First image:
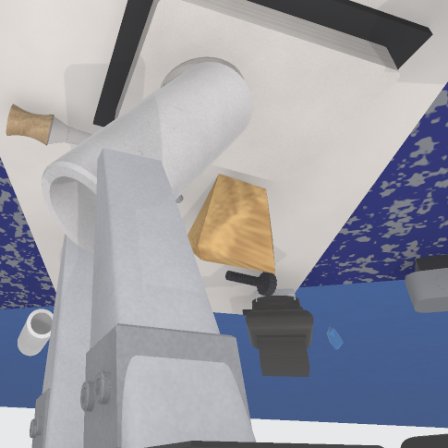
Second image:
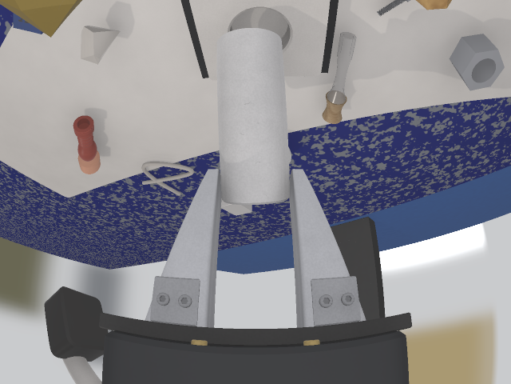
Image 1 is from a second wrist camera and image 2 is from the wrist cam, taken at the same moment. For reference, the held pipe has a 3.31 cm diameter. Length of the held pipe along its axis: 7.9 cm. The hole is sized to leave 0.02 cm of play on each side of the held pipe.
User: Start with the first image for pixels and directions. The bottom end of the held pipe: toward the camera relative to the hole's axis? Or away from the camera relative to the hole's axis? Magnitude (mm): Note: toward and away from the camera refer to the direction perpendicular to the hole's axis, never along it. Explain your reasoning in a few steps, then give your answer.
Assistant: The first image: tip at [212, 104], hole at [201, 95]
The second image: tip at [249, 43], hole at [260, 35]
Let g be the gap along the axis, d the offset away from the first image's camera, and s the offset to the right in the first image
s ≈ 4.2 mm
In the first image it looks 3.8 mm out along the axis: 0.61 g + 0.8 d - 0.02 s = 3.8
In the second image it looks 4.1 mm out along the axis: 0.48 g - 0.43 d - 0.76 s = 4.1
Solving: g = 11.6 mm, d = -4.0 mm
=> Toward, 4.0 mm
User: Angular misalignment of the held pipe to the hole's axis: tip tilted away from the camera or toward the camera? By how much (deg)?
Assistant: Away, 16 degrees
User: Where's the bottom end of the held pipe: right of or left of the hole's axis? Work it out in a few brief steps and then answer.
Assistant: Tip at [212, 104], hole at [201, 95]
Gap along the axis ≈ 11.7 mm
Pushed straight in, it lands at [211, 86]
Its miss has a component of 10.4 px right
Scale that way ≈ 2.47 px/mm
Offset = 10.4 / 2.47 = 4.2 mm
=> Right
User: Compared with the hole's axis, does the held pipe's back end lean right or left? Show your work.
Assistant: Tip at [212, 104]
50 mm back along its center line: [139, 164]
If it were straight, that would be at [217, 203]
The difference has a component of 75.0 px left
At about 3.1 px/mm, that's 75.0 / 3.1 = 24.2 mm
Its back end leans asin(24.2 / 50) = 29° that way, so its tip points right
=> Left
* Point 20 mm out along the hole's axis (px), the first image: [202, 127]
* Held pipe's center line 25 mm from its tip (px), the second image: [251, 88]
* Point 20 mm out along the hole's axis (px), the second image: [260, 54]
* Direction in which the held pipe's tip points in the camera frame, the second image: [-0.04, -0.99, -0.12]
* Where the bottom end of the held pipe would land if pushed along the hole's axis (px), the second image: [249, 33]
